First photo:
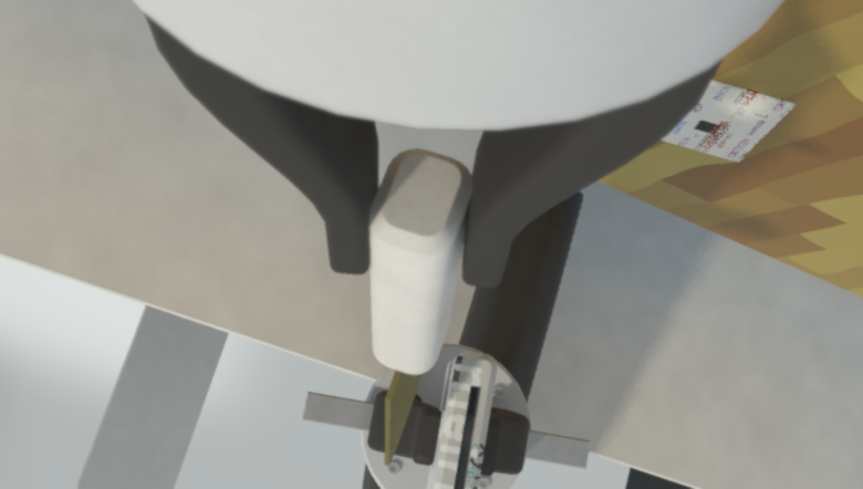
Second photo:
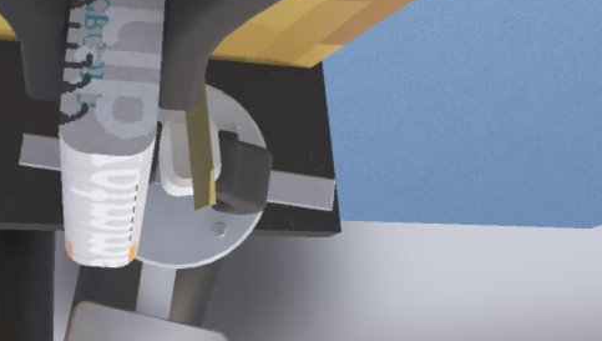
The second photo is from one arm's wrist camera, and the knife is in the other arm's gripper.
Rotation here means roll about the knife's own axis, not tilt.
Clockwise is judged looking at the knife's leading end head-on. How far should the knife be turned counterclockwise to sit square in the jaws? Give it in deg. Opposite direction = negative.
-13.7

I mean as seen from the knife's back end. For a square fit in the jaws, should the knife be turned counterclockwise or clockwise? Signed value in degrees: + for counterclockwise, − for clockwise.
13.7

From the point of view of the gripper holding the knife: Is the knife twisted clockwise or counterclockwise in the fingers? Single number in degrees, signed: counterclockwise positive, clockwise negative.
-13.7

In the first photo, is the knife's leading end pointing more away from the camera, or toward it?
Away
